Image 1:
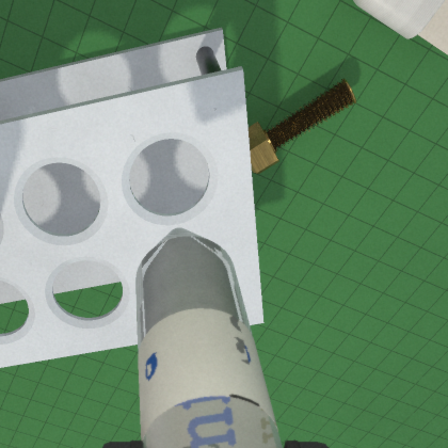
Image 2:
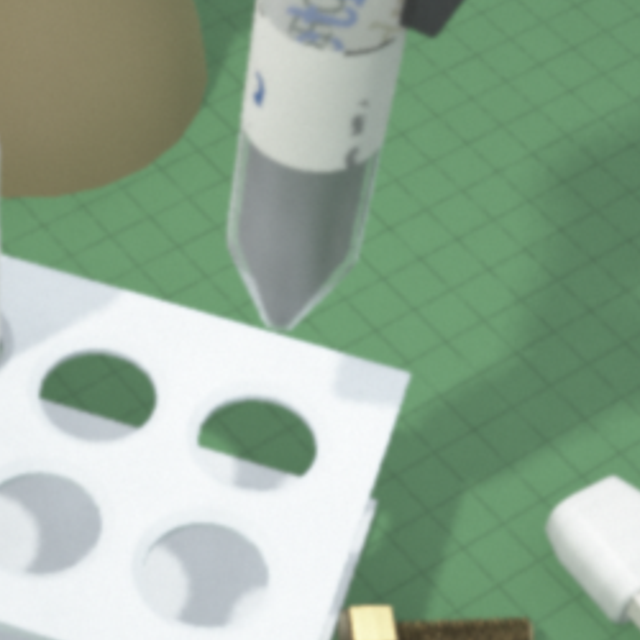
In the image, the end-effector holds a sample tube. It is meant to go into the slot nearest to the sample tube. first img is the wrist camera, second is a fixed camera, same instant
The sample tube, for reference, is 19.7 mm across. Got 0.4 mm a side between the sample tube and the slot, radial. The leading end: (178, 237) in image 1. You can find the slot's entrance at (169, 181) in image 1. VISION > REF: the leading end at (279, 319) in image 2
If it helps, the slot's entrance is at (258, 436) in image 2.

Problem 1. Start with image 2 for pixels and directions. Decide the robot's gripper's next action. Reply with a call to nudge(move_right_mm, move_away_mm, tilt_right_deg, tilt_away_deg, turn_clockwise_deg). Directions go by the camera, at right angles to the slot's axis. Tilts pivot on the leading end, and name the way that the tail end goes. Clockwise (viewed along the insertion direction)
nudge(-0.2, 0.0, 0, 0, 0)
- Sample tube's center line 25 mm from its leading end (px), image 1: (188, 301)
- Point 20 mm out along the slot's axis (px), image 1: (175, 217)
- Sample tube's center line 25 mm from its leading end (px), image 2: (299, 205)
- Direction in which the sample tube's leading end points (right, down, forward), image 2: [-0.03, 0.55, 0.83]
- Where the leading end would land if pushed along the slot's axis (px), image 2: (259, 436)
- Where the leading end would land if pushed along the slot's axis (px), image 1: (170, 180)
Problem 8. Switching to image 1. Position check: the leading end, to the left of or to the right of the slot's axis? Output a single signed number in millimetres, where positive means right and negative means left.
+0.2
